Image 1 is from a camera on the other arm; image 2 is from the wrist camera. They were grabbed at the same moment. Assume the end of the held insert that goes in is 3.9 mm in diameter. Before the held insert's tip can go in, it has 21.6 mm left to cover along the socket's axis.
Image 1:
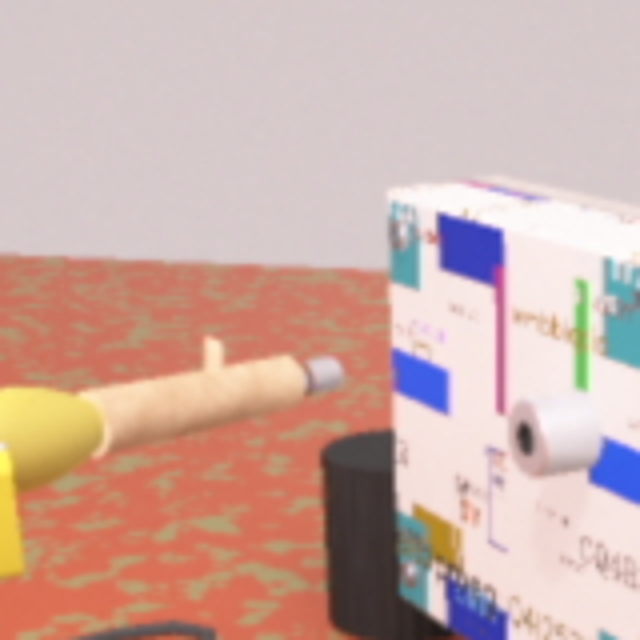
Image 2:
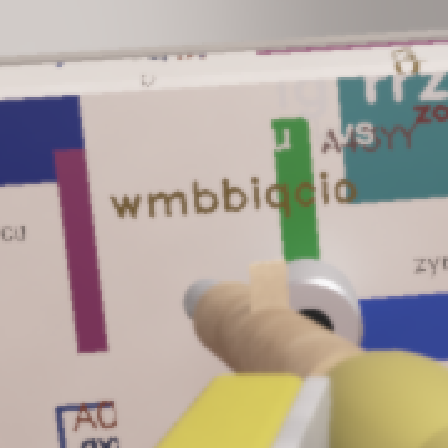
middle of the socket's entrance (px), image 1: (525, 438)
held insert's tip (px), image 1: (332, 373)
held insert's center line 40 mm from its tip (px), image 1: (47, 434)
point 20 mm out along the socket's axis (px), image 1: (377, 463)
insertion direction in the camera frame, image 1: [0.90, -0.20, 0.39]
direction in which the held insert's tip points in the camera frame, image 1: [0.74, -0.27, 0.62]
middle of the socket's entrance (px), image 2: (309, 330)
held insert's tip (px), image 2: (205, 300)
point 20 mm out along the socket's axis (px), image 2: (317, 394)
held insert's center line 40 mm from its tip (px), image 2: (377, 421)
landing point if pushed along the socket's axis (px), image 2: (207, 240)
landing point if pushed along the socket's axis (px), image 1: (491, 350)
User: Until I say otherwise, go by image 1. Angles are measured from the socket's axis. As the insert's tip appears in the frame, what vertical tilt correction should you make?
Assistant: Tip tilted down
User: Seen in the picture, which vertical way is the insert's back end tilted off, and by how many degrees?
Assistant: Down, 3°
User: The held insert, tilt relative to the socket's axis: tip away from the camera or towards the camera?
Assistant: away
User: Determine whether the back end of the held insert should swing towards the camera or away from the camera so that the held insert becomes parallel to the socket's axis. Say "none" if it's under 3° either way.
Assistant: away
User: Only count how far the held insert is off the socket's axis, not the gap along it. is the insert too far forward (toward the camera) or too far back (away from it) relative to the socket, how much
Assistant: too far back, 6 mm
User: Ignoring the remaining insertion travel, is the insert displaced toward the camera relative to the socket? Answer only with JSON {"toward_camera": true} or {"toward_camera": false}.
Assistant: {"toward_camera": false}
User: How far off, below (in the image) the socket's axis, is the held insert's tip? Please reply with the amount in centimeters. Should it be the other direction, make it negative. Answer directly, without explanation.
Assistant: -1.1
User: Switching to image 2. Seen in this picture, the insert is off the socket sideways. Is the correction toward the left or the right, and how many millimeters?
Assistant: Toward the right, 9 mm
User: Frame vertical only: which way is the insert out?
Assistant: Toward the top
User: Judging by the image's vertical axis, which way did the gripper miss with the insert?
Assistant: Up
